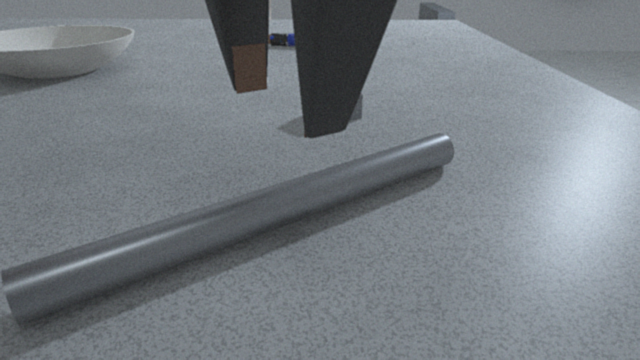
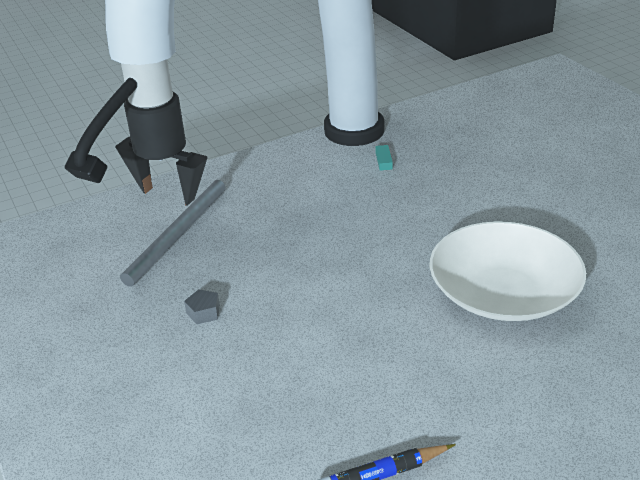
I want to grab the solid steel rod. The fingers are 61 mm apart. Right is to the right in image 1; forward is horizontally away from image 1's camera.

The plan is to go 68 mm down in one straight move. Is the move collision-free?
No.
